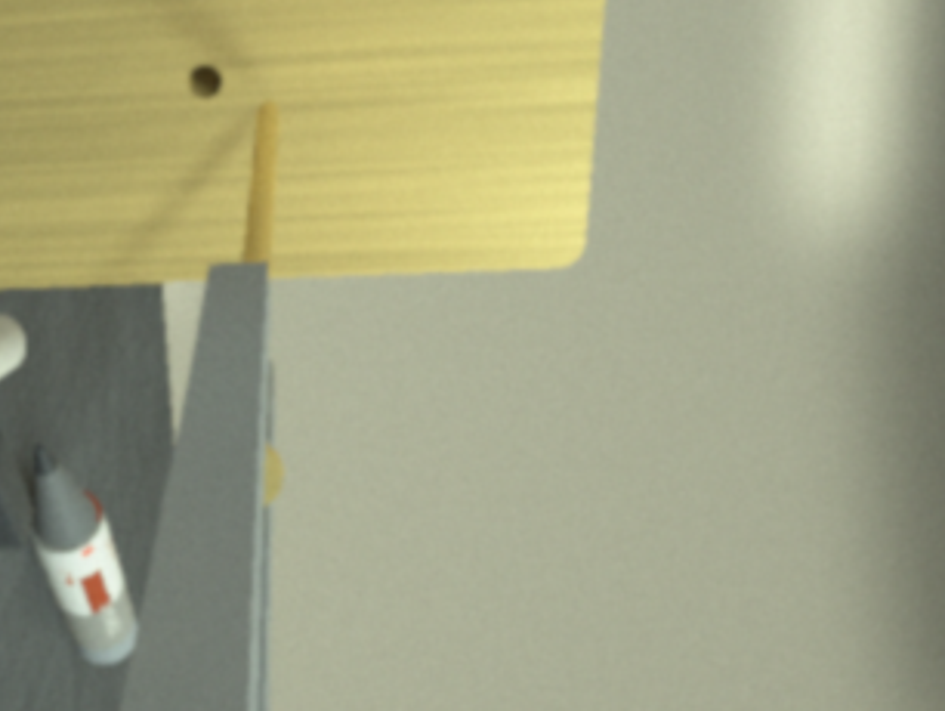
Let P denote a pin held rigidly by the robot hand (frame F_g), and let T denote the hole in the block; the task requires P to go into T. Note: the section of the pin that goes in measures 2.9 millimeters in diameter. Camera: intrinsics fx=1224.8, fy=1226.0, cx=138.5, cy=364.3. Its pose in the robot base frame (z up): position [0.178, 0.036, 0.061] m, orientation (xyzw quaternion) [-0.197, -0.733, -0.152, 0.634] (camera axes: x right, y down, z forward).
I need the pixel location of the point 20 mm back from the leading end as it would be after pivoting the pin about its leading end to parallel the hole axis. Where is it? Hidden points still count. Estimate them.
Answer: (264, 151)

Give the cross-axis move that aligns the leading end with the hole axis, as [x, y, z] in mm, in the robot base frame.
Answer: [0.0, -2.4, -8.4]

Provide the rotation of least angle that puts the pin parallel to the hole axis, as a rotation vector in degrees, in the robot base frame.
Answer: [0, 0, -3]

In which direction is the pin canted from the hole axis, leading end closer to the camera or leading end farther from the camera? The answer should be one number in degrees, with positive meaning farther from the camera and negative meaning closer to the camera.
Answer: -3

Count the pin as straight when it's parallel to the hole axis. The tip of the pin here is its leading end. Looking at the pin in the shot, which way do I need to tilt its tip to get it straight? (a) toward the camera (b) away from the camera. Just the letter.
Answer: b

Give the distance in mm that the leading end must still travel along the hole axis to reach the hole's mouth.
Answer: 2.3 mm

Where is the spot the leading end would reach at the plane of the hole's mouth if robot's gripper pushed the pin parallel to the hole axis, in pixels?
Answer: (269, 95)

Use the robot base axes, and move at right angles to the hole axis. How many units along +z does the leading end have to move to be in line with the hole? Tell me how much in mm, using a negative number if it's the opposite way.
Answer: -8.4

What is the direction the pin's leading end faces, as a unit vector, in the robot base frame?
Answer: [-1.00, -0.05, 0.00]

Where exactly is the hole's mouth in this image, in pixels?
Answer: (205, 81)

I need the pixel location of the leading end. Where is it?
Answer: (269, 100)

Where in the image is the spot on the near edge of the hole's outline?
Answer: (207, 64)

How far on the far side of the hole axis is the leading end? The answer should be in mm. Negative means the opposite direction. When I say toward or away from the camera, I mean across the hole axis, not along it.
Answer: 0.4

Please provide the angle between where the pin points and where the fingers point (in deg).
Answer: 0

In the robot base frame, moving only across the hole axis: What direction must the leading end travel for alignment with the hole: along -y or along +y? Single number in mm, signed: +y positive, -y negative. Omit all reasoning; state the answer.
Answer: -2.4

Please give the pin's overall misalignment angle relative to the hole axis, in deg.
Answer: 3

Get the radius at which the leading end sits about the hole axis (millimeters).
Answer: 8.7
